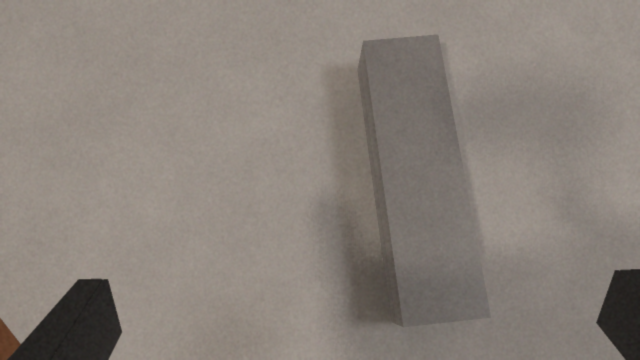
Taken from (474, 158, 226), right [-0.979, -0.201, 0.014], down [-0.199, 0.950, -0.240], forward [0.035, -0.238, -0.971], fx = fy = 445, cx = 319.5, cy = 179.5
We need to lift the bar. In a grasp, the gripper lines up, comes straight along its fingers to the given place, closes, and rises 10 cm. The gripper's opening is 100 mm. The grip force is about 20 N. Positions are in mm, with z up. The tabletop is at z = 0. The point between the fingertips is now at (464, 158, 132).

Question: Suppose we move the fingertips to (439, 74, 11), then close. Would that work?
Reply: Yes.

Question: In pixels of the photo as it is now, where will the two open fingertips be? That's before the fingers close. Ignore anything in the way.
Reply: (316, 140) and (510, 138)
